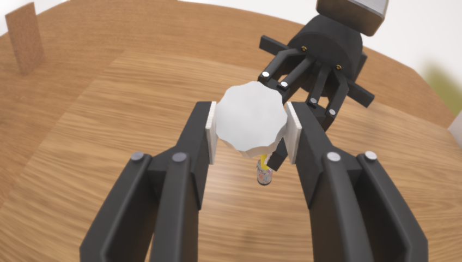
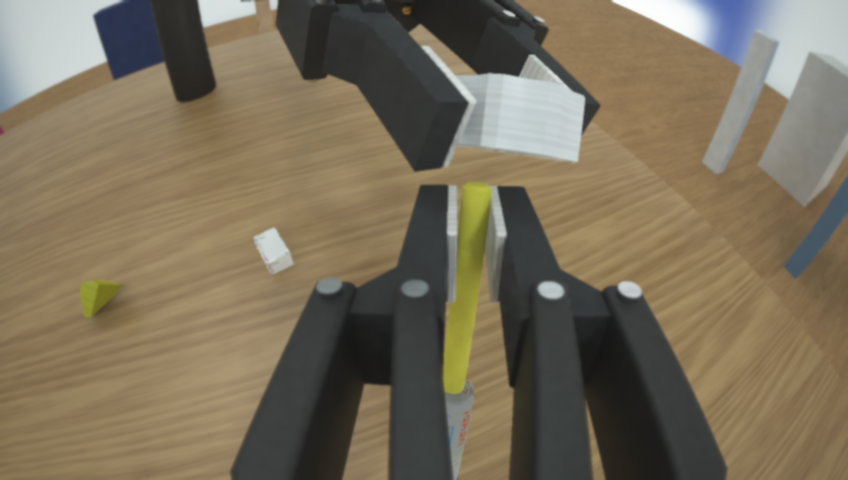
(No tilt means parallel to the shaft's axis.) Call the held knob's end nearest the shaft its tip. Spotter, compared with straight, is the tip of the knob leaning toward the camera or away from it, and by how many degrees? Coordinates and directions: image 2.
Toward the camera, 8°

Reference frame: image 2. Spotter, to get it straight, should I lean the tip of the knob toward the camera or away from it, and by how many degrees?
Away from the camera, 8°

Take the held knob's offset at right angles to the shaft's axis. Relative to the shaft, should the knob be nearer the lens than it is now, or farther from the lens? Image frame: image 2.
Nearer

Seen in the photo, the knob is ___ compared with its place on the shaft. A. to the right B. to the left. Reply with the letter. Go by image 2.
A
